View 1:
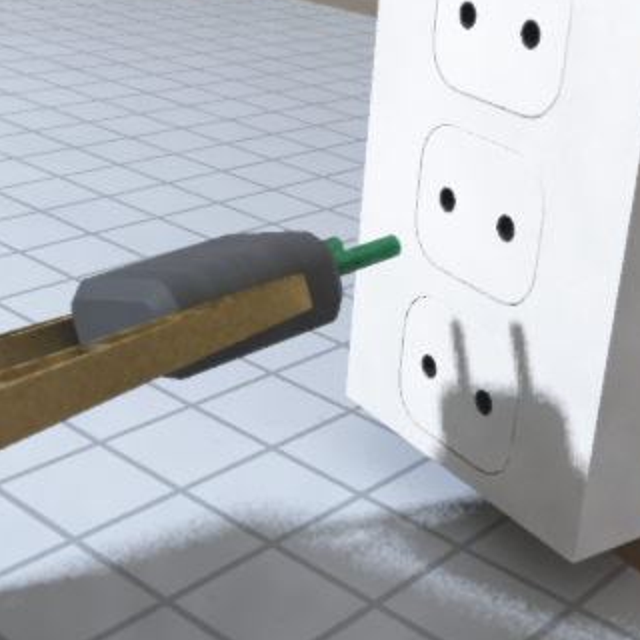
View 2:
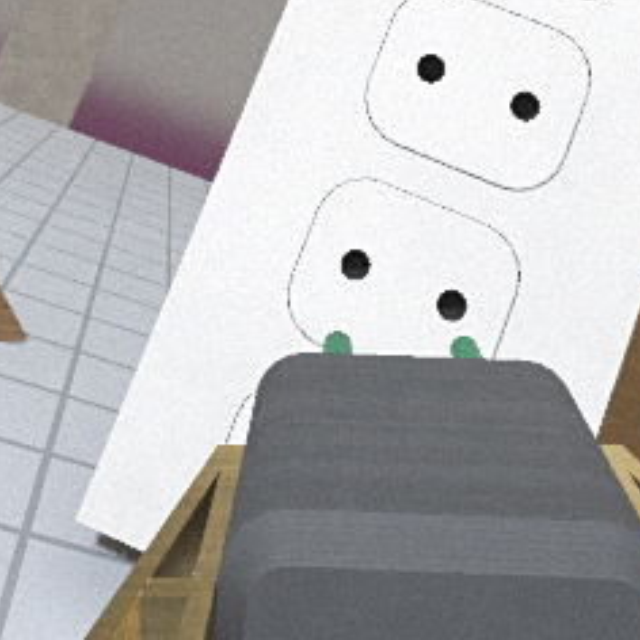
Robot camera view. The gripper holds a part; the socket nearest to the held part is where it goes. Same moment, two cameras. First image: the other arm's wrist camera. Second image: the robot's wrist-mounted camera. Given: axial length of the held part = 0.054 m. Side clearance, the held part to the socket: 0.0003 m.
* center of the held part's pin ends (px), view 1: [366, 245]
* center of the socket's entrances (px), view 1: [475, 213]
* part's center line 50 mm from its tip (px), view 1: [136, 325]
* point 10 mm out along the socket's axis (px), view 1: [437, 219]
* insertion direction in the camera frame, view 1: [0.79, -0.14, 0.60]
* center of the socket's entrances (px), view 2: [403, 285]
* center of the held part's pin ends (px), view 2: [400, 346]
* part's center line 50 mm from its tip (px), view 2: [441, 603]
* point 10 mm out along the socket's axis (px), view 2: [406, 298]
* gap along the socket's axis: 26.5 mm
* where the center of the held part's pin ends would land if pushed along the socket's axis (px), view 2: [392, 301]
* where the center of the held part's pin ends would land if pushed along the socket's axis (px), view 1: [471, 228]
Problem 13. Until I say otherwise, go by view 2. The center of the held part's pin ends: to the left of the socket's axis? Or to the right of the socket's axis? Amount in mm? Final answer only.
left, 2.0 mm
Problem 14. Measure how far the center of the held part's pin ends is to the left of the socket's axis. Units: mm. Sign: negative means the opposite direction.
+2.0
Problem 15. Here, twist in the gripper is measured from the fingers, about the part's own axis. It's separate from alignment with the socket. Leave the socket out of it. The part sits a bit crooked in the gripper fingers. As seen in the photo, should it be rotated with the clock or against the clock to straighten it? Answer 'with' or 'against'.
against
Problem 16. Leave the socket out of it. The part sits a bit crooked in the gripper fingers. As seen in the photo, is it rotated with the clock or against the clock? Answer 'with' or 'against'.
with
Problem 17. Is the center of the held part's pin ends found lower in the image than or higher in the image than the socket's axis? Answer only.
lower
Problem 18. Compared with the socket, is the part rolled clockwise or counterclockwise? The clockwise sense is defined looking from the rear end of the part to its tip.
counterclockwise
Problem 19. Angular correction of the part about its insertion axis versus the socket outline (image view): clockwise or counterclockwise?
clockwise
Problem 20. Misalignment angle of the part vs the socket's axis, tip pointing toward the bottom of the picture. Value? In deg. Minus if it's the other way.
-8
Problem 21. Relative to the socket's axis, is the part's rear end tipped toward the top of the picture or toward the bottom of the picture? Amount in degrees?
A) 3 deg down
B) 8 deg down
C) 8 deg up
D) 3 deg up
B
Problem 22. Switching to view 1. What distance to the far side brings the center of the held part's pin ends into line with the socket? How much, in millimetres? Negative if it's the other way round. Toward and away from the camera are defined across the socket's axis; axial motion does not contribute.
-2.1
